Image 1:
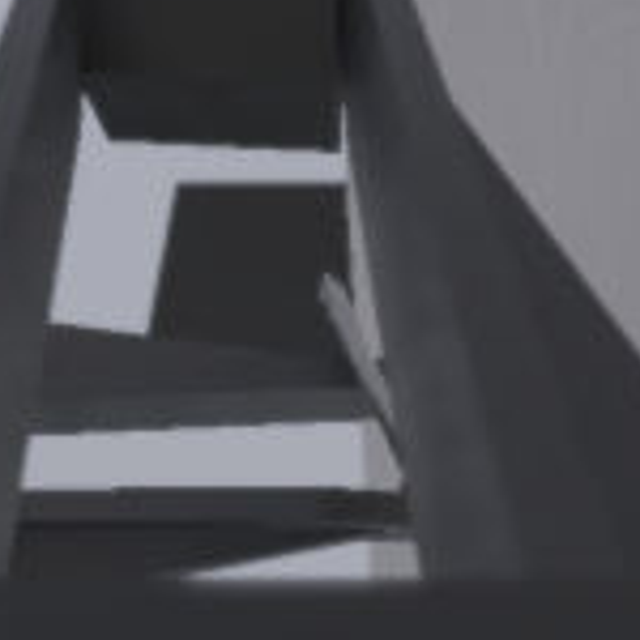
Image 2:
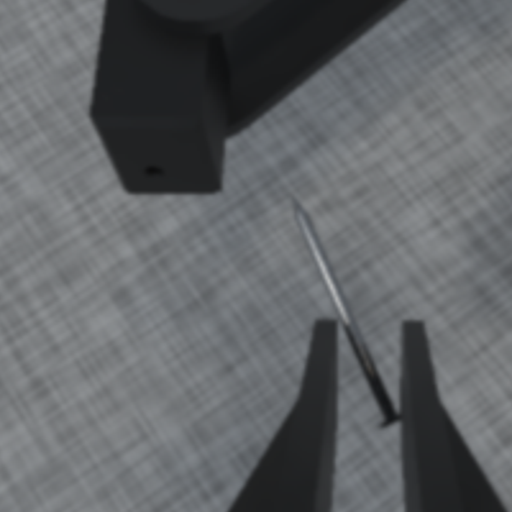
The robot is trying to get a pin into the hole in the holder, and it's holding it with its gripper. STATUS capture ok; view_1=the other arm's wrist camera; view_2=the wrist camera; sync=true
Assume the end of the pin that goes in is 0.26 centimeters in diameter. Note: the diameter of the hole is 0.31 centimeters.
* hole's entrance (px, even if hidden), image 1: (257, 64)
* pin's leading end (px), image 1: (324, 273)
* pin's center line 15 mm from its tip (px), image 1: (360, 355)
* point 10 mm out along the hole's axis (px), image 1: (263, 91)
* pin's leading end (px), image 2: (292, 196)
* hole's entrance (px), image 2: (154, 171)
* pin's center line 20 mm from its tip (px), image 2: (338, 298)
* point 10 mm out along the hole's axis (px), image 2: (148, 224)
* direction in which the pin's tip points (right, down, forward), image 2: [-0.41, -0.90, 0.15]
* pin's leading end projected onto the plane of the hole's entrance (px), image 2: (292, 195)
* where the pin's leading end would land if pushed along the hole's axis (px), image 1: (324, 273)

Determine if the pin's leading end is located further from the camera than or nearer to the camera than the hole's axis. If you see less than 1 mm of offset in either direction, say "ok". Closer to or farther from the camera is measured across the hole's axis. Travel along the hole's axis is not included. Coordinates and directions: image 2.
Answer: further

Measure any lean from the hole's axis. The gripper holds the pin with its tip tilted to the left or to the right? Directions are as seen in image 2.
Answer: The tip is tilted to the left.

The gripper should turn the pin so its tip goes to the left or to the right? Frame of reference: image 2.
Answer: So the tip goes to the right.

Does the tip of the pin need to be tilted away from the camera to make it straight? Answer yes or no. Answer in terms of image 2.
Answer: yes

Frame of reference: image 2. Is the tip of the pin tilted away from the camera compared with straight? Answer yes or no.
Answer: no
